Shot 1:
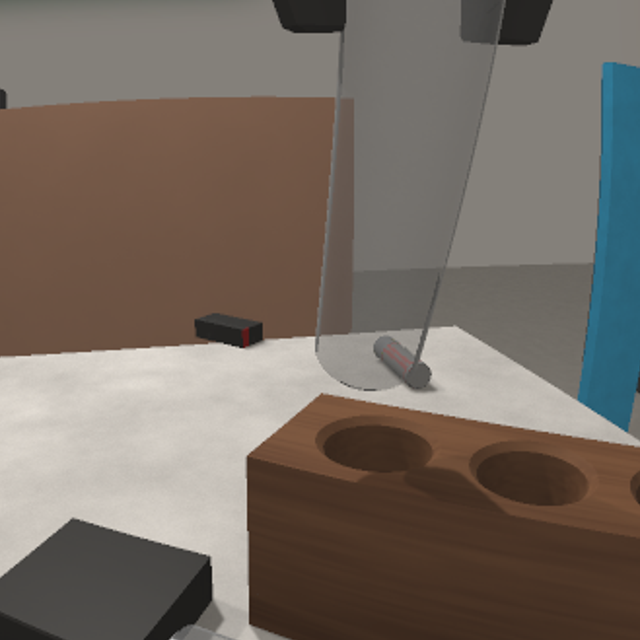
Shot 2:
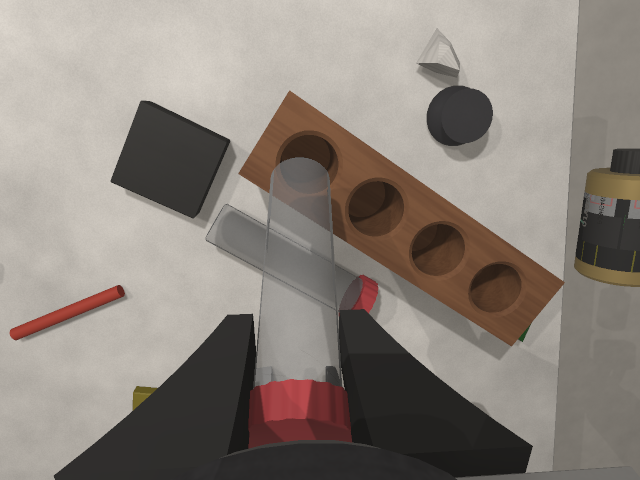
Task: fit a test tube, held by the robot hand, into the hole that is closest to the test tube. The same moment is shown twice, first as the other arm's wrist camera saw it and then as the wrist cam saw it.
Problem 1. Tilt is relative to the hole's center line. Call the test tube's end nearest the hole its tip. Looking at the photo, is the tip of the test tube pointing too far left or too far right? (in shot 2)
It's pointing too far right.
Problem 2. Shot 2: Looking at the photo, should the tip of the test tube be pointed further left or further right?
It should be pointed further left.
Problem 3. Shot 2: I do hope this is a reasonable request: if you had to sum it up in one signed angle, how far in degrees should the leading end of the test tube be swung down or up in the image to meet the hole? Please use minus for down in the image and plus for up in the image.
-32°
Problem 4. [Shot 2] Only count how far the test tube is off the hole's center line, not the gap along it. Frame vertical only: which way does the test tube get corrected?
Toward the top
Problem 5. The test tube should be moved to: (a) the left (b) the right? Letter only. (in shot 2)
b
